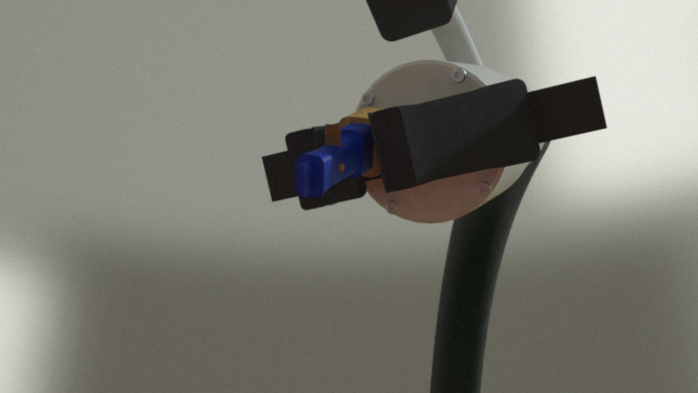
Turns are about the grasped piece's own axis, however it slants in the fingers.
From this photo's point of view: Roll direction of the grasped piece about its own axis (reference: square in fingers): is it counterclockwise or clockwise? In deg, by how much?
Clockwise, 18°
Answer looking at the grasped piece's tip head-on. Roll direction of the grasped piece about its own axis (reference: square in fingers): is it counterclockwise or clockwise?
Clockwise
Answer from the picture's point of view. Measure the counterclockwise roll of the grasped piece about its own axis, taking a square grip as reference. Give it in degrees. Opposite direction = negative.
-18
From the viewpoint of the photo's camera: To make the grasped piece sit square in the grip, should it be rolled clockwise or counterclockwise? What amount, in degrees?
Counterclockwise, 18°
